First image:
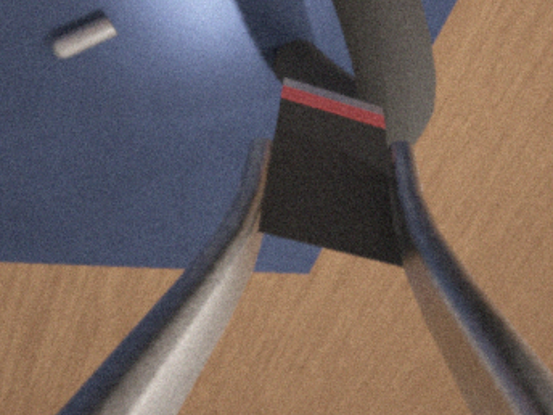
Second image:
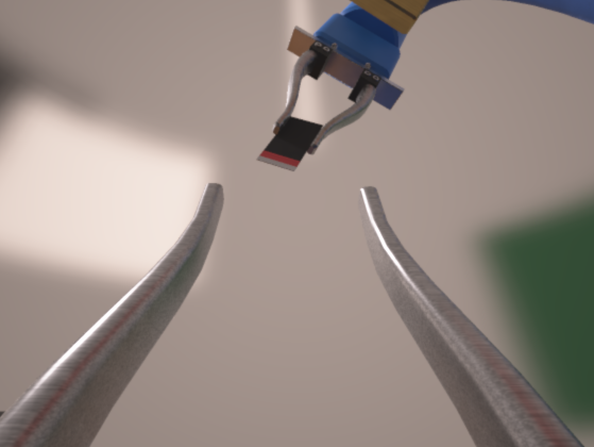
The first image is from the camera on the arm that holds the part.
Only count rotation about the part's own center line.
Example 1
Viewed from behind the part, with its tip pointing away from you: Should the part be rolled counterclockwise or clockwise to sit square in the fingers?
counterclockwise
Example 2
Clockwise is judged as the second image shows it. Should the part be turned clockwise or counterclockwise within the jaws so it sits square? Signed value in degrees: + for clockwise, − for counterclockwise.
18
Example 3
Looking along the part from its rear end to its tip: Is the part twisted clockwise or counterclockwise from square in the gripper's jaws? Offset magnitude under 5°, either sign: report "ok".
clockwise
